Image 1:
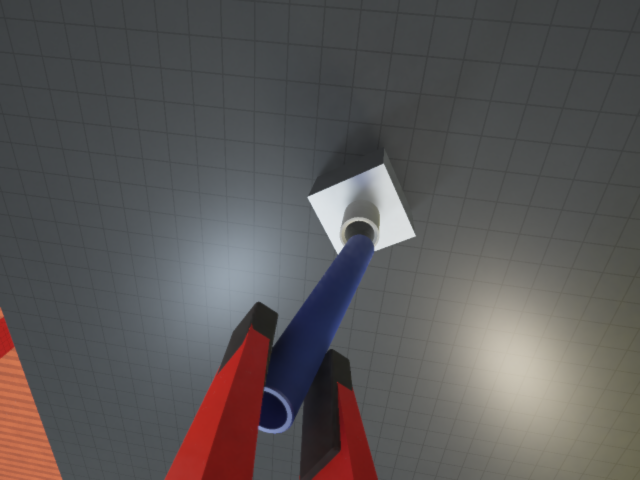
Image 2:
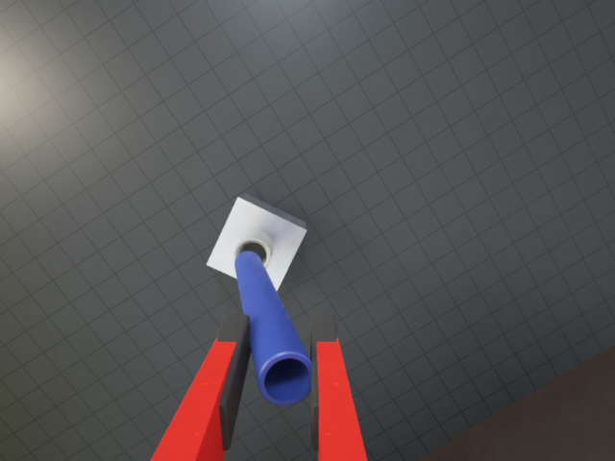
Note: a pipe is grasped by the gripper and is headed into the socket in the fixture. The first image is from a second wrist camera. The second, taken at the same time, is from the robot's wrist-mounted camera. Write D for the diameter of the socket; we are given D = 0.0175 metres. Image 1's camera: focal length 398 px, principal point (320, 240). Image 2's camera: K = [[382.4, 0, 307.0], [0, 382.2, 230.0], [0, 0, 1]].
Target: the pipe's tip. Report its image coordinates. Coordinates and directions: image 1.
(360, 248)

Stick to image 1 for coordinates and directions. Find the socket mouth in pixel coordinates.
(359, 235)

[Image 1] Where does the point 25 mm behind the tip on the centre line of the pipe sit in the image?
(350, 265)

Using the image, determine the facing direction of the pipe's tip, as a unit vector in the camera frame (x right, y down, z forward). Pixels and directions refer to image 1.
[0.29, -0.32, 0.90]

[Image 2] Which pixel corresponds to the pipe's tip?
(248, 264)

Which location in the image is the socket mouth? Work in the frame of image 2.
(252, 256)

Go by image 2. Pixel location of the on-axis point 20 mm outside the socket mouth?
(248, 264)

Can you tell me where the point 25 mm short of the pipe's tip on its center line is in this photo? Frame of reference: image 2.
(252, 276)

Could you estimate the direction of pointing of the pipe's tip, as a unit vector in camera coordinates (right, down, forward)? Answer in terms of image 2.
[-0.23, -0.16, 0.96]

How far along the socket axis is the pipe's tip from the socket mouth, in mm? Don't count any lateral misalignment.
15.8 mm

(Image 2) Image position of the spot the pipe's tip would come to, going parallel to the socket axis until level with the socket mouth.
(250, 257)

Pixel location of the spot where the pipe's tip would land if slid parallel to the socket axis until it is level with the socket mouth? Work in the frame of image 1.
(361, 235)

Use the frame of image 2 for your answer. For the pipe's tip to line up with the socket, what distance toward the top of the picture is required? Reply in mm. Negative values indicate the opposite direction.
0.8

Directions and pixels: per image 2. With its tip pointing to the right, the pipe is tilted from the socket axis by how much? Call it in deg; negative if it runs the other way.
-11

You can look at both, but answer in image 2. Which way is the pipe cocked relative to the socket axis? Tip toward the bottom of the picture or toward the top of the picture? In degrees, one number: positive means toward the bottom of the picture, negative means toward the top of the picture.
0
